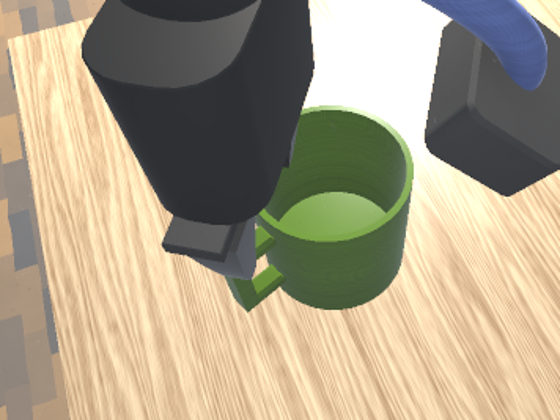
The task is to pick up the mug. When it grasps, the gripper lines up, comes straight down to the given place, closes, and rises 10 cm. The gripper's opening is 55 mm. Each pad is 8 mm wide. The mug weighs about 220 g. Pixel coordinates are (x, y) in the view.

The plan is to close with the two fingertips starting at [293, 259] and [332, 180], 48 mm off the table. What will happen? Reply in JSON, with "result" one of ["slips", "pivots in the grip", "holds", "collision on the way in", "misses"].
{"result": "collision on the way in"}
